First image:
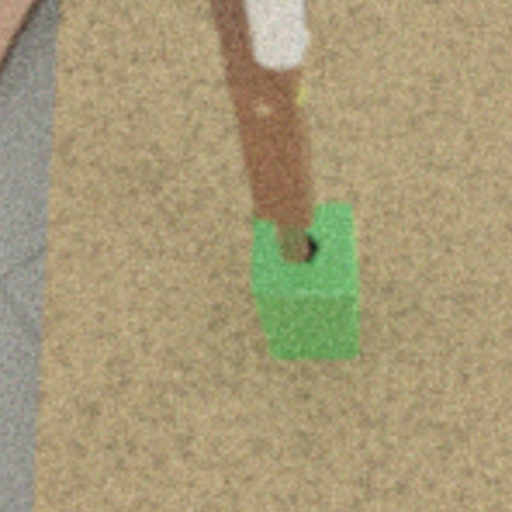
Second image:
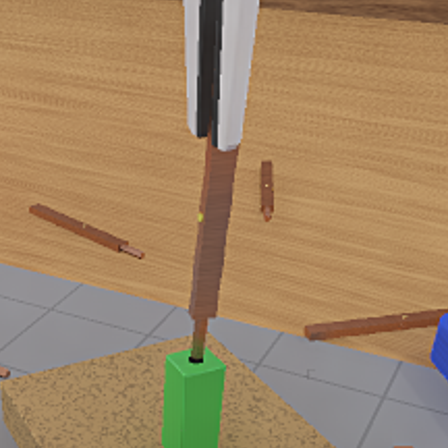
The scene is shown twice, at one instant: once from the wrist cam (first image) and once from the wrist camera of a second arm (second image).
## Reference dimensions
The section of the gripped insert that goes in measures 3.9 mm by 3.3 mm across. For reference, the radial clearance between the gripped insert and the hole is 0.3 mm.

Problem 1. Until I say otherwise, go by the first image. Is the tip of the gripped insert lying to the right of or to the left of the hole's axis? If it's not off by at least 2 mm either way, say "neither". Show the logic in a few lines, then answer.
Tip at (294, 253), hole at (302, 248)
Gap along the axis ≈ 0.5 mm
Pushed straight in, it lands at (294, 254)
Its miss has a component of 8.9 px to the left
Scale that way ≈ 8.08 px/mm
Offset = 8.9 / 8.08 = 1.1 mm
Answer: neither
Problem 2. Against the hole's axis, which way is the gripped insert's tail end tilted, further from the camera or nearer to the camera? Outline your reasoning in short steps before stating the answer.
If it were straight, the gripped insert would be seen about 19° from end-on
It's seen about 23° from end-on
Its tail end leans 23 - 19 = 4° further from the camera, so its tip points nearer to the camera
Answer: further
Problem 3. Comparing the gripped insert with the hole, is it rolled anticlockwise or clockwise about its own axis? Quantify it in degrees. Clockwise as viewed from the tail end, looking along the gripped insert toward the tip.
Hard to tell from this view: probably between 22° clockwise and 6° anticlockwise. I'd look again from closer, or from another side.
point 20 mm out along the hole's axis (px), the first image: (291, 188)
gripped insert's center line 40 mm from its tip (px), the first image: (267, 95)
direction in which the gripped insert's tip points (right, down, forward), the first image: [0.04, 0.33, 0.94]
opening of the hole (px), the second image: (195, 359)
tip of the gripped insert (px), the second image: (197, 356)
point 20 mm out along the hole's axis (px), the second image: (200, 293)
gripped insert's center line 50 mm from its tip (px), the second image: (218, 179)
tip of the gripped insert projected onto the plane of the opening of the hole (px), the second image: (197, 357)
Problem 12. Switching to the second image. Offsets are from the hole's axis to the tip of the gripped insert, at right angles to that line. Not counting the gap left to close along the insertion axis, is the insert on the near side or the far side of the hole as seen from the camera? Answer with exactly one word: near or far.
far
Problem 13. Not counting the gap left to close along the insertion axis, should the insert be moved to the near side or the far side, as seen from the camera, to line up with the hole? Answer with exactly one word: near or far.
near
